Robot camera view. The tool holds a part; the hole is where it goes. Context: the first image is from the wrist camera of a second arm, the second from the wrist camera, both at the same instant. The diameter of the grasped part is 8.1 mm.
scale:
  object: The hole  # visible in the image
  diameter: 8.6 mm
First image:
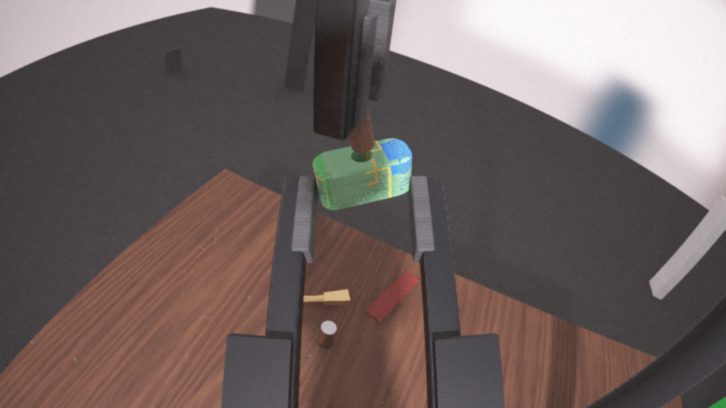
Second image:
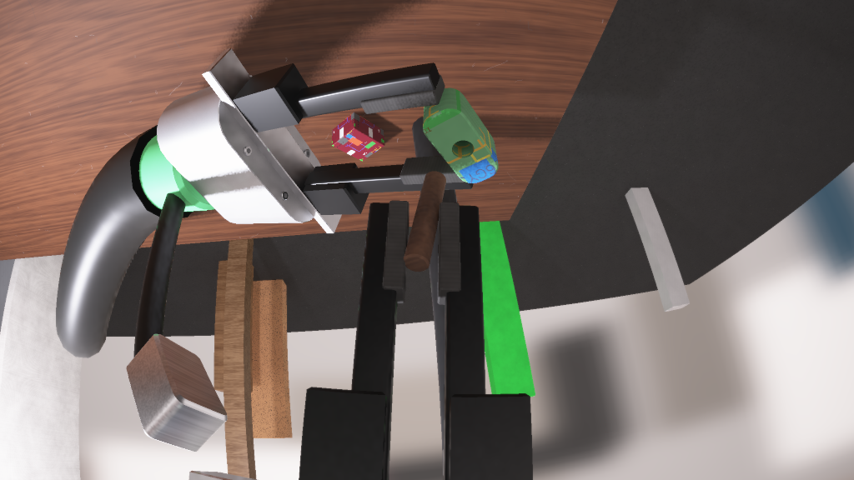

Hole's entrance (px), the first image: (361, 155)
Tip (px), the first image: (363, 146)
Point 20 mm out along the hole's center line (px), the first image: (357, 110)
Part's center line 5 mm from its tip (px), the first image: (360, 135)
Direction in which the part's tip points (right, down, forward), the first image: [0.16, 0.63, 0.76]
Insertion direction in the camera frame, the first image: [0.07, 0.72, 0.69]
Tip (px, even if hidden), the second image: (435, 178)
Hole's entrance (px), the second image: (463, 149)
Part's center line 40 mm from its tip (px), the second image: (417, 258)
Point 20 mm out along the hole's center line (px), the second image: (465, 183)
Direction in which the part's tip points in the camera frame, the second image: [0.16, -0.71, 0.68]
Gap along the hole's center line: 12.2 mm
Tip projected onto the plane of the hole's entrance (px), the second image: (435, 158)
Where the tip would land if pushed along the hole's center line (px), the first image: (365, 174)
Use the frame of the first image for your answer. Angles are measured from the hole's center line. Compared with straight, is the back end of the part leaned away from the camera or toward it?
Toward the camera
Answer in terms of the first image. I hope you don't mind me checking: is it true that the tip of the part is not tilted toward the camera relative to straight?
Yes
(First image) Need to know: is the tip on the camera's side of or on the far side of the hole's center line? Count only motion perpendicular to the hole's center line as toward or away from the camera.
Camera's side
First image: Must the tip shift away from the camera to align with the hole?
Yes
